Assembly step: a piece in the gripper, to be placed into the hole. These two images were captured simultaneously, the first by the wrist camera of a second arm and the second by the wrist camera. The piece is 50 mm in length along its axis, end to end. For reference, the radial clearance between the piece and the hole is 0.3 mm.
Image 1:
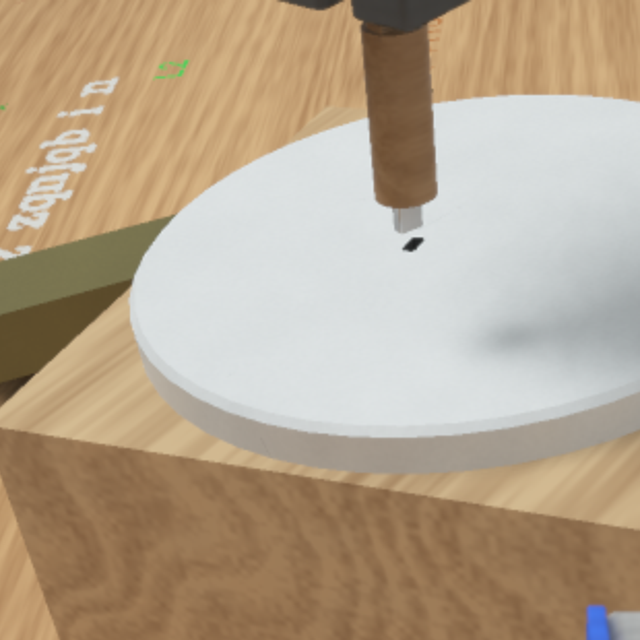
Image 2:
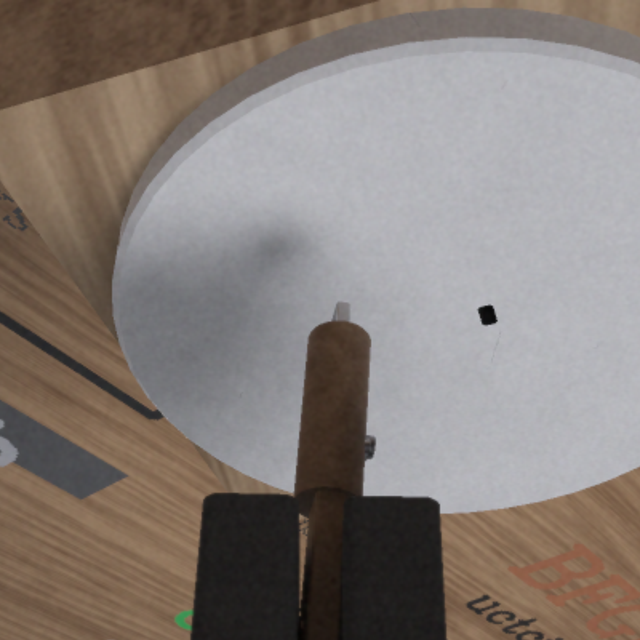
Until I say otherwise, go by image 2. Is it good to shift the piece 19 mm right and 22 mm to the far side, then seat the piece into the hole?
No. Swing the piece's back end 3° right and 4° to the near side, pivoting on its leading end. Turn it 28° counterclockwise, as seen from its back end. Then make that move, and push it straight in.
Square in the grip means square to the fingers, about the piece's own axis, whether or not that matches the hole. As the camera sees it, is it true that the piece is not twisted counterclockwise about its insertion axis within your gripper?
Yes
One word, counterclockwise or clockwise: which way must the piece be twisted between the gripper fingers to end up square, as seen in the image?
counterclockwise
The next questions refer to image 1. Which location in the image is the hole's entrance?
(413, 244)
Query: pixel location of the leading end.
(408, 228)
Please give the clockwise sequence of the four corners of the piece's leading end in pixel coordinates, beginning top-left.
(392, 230), (416, 221), (424, 226), (401, 234)
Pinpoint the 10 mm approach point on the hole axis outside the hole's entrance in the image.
(402, 183)
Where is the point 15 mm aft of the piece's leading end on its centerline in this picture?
(400, 119)
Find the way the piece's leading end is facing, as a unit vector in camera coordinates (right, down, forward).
[0.03, 0.82, 0.58]
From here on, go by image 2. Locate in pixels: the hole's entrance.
(487, 315)
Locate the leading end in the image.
(341, 311)
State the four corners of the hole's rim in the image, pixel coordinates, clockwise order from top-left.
(476, 307), (492, 304), (498, 323), (482, 326)
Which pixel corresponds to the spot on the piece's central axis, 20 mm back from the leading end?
(331, 449)
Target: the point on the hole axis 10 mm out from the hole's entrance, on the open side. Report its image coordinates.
(492, 367)
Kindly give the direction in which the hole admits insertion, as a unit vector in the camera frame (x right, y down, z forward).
[0.01, -0.83, 0.55]
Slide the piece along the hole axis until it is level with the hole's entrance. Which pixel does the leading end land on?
(342, 210)
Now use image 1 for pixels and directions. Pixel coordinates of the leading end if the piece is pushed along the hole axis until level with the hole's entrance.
(428, 345)
